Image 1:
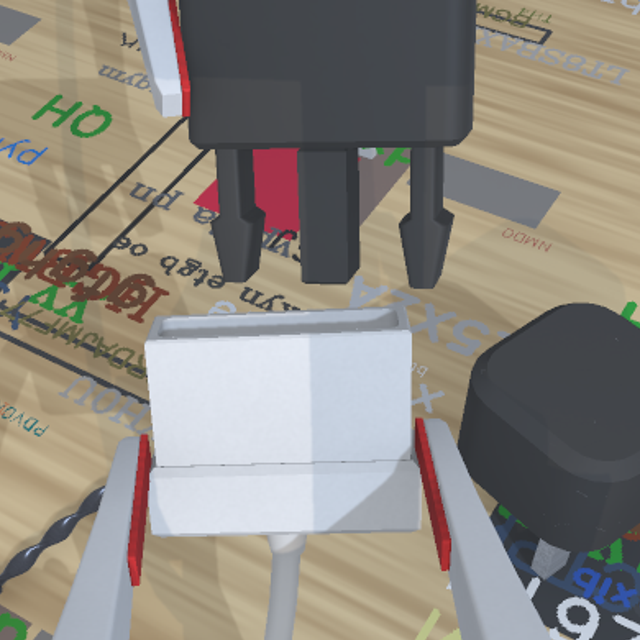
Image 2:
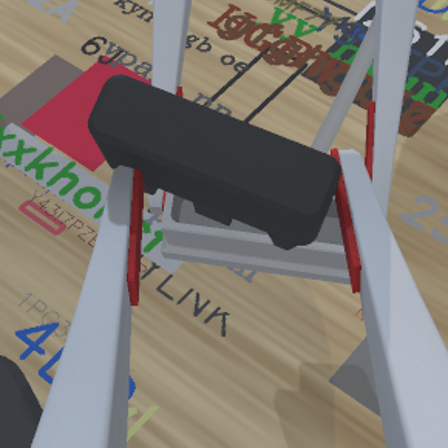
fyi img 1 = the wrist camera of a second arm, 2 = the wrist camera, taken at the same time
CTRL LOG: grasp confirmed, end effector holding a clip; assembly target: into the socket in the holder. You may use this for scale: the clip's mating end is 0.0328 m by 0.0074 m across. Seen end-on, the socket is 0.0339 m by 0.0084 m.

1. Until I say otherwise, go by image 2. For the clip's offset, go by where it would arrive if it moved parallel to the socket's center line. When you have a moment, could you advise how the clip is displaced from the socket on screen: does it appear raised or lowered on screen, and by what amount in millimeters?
Raised, 1 mm
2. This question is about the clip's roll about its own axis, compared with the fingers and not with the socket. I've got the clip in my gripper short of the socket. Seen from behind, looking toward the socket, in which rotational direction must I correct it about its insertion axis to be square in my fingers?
Counter-clockwise
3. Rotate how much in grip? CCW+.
+26°
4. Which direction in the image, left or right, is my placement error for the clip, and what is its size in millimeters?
Left, 8 mm
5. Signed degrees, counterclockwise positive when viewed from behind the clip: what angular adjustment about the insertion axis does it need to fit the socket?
+15
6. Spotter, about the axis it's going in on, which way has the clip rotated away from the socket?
Clockwise
